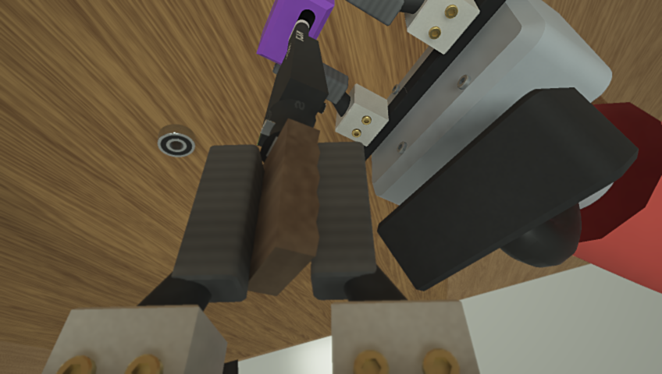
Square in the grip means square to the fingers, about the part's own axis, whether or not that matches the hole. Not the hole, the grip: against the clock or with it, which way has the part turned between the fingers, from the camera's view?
with
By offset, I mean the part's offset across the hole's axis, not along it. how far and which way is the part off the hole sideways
1 mm left
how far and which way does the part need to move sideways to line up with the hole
1 mm right
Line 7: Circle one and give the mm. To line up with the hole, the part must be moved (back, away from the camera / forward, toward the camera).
Forward, toward the camera, 1 mm
